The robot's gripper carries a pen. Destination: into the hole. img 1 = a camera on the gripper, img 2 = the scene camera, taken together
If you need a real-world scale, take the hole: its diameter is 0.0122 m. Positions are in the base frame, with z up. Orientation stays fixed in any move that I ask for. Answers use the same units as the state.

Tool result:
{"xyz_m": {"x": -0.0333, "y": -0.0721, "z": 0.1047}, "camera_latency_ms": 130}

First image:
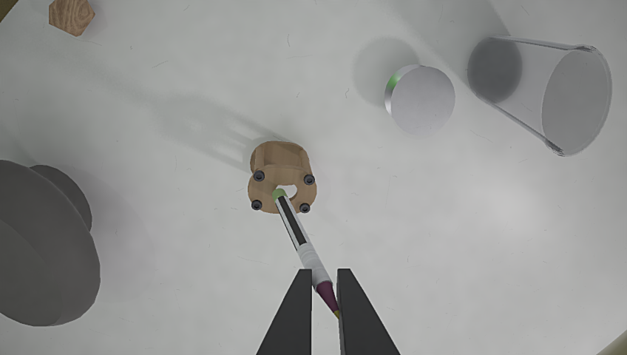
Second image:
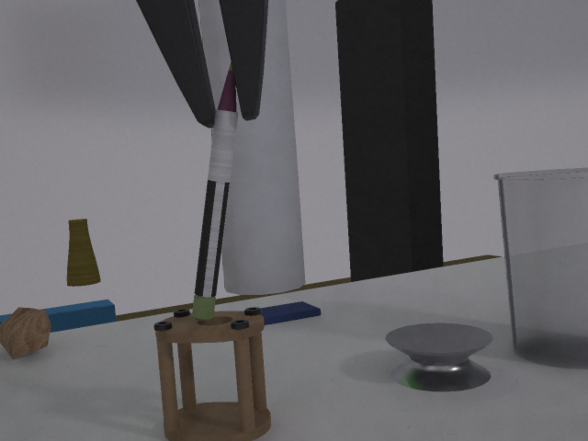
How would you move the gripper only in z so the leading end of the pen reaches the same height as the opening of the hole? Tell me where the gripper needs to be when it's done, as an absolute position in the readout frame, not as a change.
{"x": -0.0333, "y": -0.0721, "z": 0.1038}
